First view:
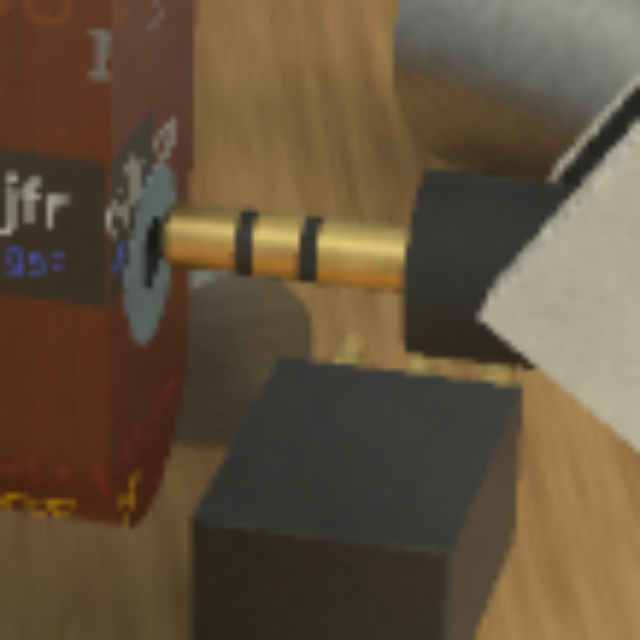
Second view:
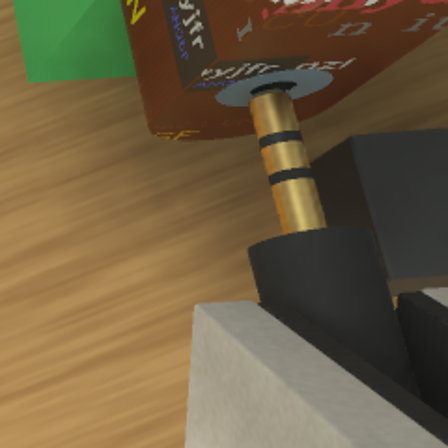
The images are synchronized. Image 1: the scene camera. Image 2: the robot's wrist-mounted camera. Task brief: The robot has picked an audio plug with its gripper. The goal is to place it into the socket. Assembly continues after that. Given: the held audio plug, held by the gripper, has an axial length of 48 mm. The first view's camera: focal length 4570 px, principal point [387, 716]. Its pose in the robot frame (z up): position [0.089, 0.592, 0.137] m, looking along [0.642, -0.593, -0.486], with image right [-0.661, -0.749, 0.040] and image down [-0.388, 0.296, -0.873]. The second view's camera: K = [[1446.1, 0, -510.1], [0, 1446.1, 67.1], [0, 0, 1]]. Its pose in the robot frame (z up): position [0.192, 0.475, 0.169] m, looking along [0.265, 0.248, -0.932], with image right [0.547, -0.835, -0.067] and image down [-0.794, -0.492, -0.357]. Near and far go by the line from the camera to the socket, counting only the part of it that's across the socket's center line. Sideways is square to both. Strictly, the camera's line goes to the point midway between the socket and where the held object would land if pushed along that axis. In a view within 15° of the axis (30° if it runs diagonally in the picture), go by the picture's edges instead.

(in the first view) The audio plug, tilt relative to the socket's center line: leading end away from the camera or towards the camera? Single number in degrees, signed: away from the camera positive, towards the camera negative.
-1
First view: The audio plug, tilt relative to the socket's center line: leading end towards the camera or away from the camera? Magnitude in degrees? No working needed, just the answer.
Towards, 1°
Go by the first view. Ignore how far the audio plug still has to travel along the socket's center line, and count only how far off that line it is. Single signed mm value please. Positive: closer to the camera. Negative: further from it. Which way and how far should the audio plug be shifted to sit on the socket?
-2
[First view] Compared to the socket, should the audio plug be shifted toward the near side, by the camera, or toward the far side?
Toward the far side, 2 mm.
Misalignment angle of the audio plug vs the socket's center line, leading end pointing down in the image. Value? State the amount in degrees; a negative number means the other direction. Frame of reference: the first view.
1
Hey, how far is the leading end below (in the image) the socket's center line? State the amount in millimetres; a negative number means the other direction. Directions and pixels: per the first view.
-1
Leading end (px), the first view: [164, 232]
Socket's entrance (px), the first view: [151, 253]
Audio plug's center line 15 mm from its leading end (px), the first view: [438, 264]
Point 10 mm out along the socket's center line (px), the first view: [330, 276]
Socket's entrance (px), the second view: [273, 88]
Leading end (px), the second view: [267, 93]
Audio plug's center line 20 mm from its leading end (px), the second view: [327, 308]
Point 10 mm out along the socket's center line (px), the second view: [299, 190]
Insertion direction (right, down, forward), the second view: [-0.04, -0.93, 0.36]
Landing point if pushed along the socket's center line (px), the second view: [264, 81]
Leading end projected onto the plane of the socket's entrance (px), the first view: [143, 230]
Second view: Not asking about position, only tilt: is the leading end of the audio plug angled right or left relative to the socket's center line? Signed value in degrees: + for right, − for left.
-1
